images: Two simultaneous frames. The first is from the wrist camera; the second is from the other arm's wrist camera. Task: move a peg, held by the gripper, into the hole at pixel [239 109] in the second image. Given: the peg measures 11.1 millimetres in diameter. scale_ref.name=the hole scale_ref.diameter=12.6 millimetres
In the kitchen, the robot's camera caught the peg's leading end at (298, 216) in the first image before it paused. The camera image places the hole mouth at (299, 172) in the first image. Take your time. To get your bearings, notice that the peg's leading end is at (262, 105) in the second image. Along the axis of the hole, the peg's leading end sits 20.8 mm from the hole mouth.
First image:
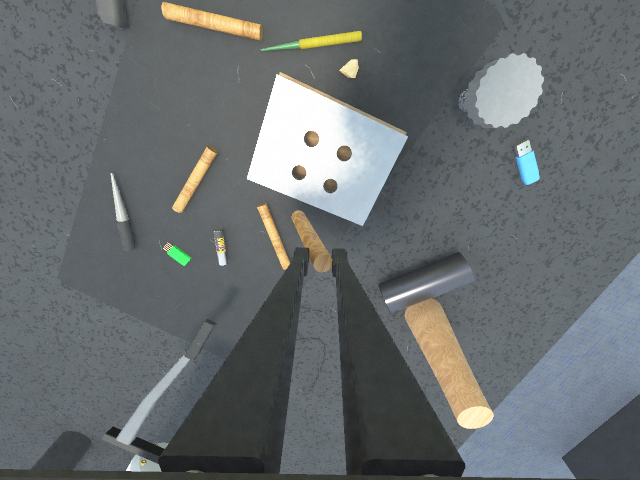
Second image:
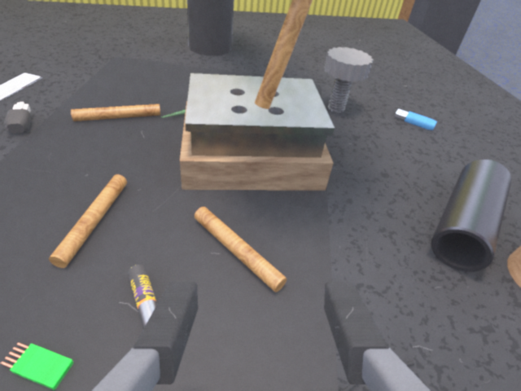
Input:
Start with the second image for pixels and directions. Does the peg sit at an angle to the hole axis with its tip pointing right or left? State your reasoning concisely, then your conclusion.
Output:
Tip at (262, 105)
50 mm back along its center line: (290, 30)
If it were straight, that would be at (270, 27)
The difference has a component of 21.2 px right
At about 1.69 px/mm, that's 21.2 / 1.69 = 12.5 mm
Its back end leans asin(12.5 / 50) = 14° that way, so its tip points left
Answer: Left
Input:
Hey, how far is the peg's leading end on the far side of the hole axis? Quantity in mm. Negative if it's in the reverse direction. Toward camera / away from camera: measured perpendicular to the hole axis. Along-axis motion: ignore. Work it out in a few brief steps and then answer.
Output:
Tip at (262, 105), hole at (239, 109)
Gap along the axis ≈ 20.8 mm
Pushed straight in, it lands at (259, 131)
Its miss has a component of 19.6 px toward the camera
Scale that way ≈ 0.7 px/mm
Offset = 19.6 / 0.7 = 28.0 mm
Answer: -28.0
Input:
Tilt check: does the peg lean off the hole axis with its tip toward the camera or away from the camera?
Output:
Toward
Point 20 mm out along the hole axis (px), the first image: (296, 176)
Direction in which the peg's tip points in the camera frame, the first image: [-0.26, -0.40, 0.88]
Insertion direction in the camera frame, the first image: [0.02, -0.41, 0.91]
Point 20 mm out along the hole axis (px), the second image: (240, 85)
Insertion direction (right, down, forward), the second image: [-0.10, 0.74, 0.66]
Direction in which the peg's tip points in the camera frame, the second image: [-0.34, 0.78, 0.53]
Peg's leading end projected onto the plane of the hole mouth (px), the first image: (301, 209)
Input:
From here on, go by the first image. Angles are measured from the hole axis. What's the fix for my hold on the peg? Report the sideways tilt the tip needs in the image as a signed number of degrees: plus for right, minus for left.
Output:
16°
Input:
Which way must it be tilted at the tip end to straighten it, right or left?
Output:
right
